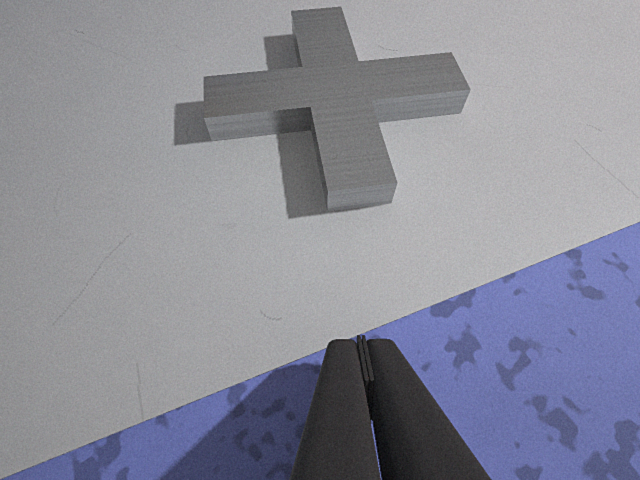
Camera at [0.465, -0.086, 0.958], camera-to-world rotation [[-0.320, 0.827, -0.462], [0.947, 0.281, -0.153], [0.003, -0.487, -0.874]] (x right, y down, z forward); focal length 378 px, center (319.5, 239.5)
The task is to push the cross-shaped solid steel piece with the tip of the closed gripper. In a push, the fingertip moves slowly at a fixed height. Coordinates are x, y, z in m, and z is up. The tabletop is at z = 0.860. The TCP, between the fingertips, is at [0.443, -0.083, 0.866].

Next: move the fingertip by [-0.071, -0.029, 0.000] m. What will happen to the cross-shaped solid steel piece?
It slides along with almost no turn.

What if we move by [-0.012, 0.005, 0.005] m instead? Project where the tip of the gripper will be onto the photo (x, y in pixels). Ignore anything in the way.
[396, 309]
